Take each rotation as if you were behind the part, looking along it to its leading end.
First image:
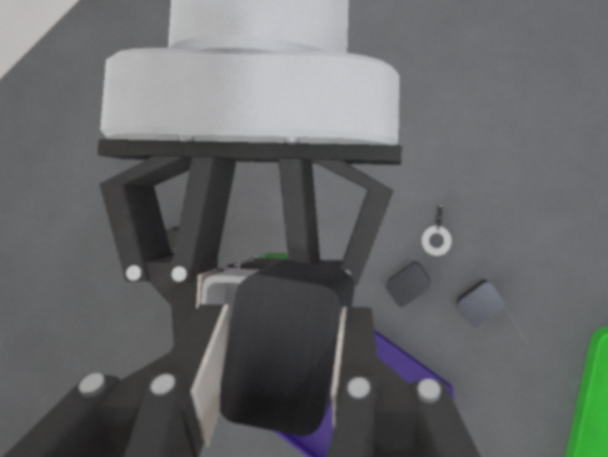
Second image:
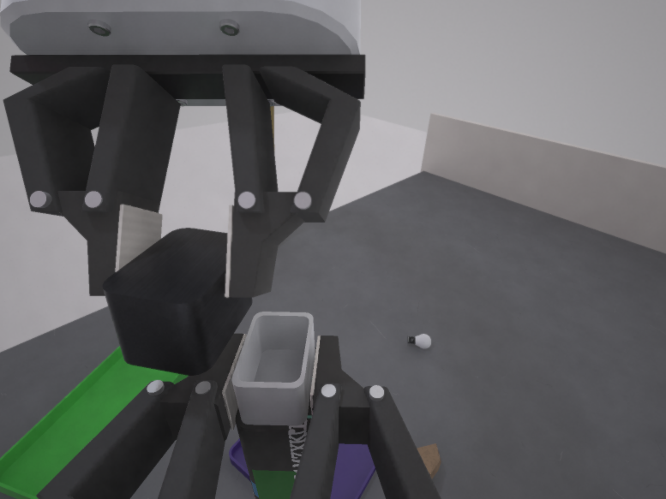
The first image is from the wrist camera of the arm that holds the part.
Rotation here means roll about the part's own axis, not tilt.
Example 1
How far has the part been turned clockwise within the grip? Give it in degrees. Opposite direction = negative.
+8
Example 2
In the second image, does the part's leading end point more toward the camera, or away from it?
away
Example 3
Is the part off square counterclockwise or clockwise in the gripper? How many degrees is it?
clockwise, 8 degrees
